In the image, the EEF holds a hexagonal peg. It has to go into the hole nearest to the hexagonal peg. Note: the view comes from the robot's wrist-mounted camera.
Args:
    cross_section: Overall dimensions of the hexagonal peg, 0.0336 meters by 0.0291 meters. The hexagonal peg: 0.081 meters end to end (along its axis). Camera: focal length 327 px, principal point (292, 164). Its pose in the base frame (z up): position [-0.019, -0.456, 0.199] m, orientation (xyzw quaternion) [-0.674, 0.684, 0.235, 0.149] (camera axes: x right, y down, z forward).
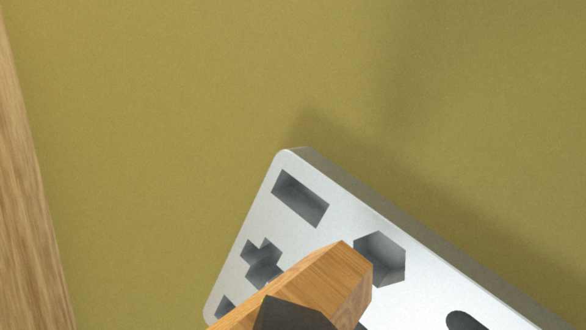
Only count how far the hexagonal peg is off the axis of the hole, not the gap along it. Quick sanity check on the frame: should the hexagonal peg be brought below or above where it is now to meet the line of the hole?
Below
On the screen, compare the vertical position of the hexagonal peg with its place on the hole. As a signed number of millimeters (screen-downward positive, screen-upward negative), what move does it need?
+6 mm
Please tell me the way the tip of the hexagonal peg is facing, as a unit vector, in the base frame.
[-0.02, 0.02, -1.00]
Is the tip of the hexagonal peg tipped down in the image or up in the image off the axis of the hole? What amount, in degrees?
1° down
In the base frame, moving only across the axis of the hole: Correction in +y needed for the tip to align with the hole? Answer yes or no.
No
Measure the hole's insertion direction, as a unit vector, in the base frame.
[0.00, 0.00, -1.00]
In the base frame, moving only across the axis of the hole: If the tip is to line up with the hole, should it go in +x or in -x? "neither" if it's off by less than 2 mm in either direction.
-x
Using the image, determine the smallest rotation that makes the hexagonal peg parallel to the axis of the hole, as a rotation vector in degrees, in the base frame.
[-1, -1, 0]
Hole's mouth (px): (378, 259)
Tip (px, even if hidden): (342, 274)
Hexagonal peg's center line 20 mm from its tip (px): (323, 292)
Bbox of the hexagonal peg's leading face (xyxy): [315, 243, 370, 304]
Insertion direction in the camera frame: [0.52, -0.12, 0.85]
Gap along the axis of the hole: 38 mm
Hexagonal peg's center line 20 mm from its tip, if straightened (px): (322, 293)
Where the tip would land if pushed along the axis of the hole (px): (368, 246)
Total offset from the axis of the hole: 8 mm
